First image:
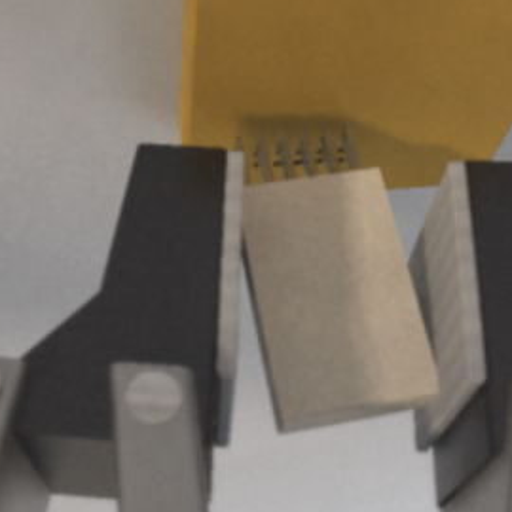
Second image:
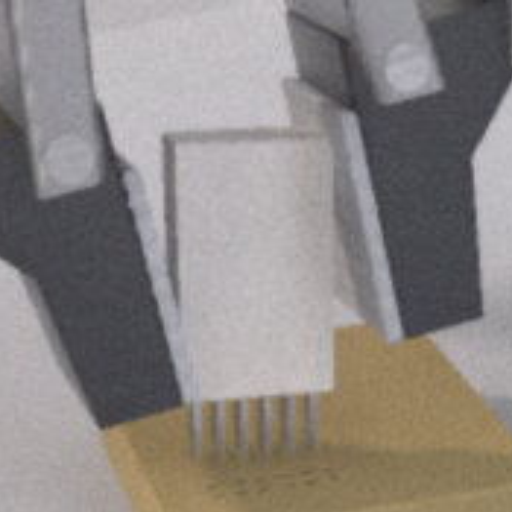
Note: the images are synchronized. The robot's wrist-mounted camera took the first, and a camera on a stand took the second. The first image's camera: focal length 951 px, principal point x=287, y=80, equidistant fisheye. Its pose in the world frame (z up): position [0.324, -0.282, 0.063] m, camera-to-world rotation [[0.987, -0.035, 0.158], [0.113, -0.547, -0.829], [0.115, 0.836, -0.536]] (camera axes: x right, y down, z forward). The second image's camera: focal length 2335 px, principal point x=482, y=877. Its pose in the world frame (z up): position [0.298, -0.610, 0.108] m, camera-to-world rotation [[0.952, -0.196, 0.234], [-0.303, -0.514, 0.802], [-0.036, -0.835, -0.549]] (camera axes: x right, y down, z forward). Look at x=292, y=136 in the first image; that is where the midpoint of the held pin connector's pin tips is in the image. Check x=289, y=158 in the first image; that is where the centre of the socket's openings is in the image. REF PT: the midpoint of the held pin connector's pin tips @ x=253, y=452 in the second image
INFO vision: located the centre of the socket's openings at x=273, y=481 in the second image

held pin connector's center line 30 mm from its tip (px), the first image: x=351, y=383
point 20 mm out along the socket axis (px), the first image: x=310, y=312
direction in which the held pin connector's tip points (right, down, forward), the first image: [-0.20, -0.81, 0.55]
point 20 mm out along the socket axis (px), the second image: x=256, y=297
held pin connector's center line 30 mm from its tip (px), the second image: x=247, y=168
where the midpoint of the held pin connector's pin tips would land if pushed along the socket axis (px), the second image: x=253, y=458
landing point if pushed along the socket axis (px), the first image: x=291, y=130
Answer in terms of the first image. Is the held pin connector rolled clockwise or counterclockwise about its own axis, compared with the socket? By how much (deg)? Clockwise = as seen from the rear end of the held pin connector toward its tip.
counterclockwise, 2 degrees
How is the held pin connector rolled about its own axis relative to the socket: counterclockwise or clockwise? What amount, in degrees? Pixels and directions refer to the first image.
counterclockwise, 2 degrees
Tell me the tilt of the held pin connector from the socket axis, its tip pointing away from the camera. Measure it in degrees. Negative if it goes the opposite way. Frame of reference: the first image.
+1
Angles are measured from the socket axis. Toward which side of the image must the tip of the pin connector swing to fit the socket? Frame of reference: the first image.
Right
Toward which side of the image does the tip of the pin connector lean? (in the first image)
Left
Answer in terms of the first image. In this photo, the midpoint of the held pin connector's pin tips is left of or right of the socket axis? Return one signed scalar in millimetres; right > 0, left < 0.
+0.6
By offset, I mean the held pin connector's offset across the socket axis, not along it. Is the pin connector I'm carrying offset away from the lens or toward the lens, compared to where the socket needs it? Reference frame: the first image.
It's offset toward the lens.
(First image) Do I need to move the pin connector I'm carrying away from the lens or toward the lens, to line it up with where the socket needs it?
I need to move it away from the lens.
